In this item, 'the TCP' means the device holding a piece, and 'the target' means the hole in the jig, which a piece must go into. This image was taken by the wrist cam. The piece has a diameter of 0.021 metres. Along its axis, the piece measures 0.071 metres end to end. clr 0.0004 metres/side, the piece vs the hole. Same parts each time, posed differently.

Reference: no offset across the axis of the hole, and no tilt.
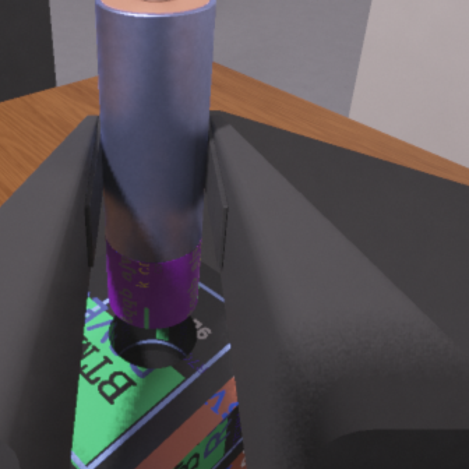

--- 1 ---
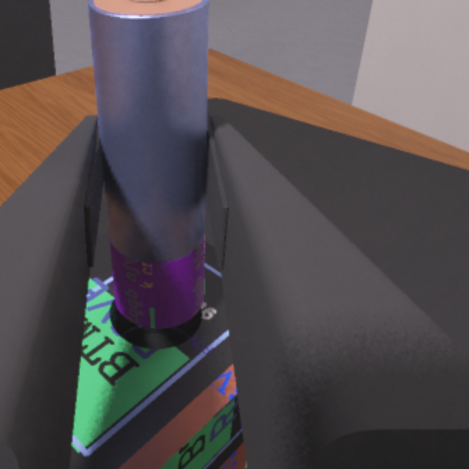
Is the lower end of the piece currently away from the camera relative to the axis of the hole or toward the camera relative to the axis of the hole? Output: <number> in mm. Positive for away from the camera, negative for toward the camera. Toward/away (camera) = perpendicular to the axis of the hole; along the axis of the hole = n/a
+1.8
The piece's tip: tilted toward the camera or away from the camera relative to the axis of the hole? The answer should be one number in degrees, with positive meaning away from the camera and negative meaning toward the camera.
0
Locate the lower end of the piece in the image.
[159, 295]
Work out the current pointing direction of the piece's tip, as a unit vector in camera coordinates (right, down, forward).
[0.04, 0.87, 0.50]
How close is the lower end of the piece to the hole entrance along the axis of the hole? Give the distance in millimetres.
3.6 mm

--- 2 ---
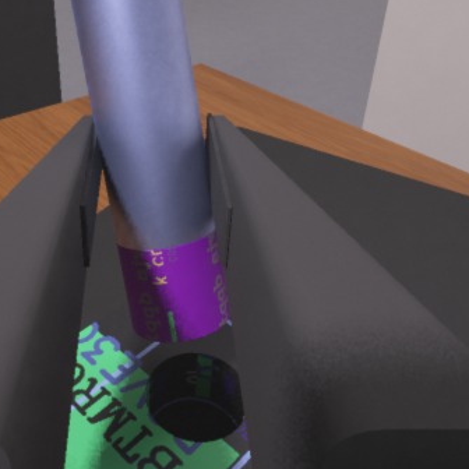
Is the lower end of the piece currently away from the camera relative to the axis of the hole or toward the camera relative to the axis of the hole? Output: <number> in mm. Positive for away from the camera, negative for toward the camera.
+7.0
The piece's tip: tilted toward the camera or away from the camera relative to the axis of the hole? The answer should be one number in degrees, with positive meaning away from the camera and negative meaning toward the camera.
-19
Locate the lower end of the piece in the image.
[181, 318]
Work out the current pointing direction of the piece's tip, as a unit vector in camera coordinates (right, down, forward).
[0.17, 0.97, 0.15]
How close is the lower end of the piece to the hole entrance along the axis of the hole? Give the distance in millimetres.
14.4 mm

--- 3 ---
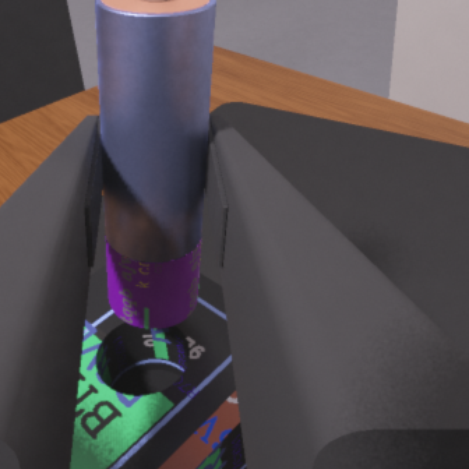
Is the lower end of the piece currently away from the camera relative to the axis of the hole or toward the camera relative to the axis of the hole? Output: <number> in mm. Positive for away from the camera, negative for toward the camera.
+8.3
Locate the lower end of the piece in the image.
[153, 295]
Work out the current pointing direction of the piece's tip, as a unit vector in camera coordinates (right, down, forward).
[0.00, 0.87, 0.49]
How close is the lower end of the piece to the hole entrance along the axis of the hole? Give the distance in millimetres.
9.1 mm

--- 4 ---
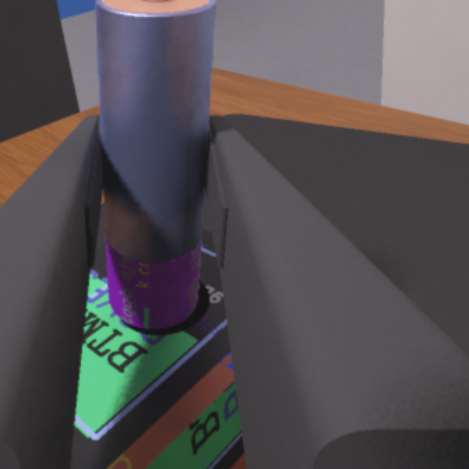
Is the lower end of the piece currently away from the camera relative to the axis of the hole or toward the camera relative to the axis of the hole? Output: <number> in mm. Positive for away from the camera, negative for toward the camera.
+0.8
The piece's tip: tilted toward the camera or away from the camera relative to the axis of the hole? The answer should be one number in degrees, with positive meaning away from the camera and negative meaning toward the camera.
+5
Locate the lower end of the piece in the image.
[153, 295]
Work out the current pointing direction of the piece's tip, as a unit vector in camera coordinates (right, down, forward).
[0.00, 0.87, 0.49]
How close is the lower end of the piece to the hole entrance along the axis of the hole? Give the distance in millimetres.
1.7 mm

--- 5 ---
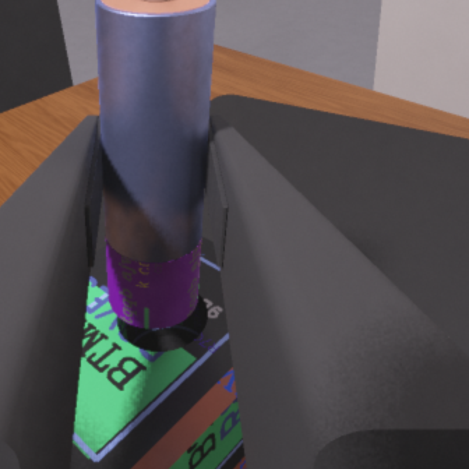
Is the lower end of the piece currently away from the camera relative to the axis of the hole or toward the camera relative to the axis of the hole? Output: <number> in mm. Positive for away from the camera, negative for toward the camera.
+1.0
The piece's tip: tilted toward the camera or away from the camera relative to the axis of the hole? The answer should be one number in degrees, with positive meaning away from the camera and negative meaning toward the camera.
+1
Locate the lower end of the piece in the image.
[153, 295]
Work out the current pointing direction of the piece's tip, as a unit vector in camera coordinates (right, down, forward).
[0.00, 0.87, 0.49]
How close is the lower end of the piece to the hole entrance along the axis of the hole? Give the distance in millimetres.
5.5 mm
